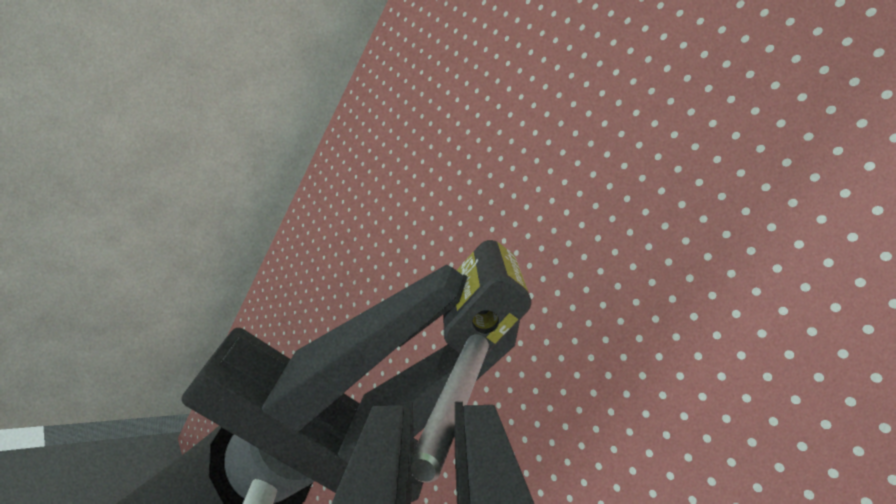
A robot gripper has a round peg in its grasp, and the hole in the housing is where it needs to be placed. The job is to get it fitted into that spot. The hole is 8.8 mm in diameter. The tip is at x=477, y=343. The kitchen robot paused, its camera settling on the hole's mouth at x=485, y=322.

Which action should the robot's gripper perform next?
Swing the round peg's back end 13° to the right and 8° away from the viewer, pivoting on its tip. Move the round peg 4 mm to the right and 3 mm toward the viewer. Then push it straight in.
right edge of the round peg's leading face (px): x=486, y=343
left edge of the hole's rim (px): x=472, y=324
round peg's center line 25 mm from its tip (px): x=461, y=381
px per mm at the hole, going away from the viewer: 2.7
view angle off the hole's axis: 29°
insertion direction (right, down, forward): [-0.02, -0.36, 0.93]
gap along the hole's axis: 7 mm
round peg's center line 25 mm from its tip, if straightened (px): x=484, y=390
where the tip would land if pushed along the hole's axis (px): x=476, y=333
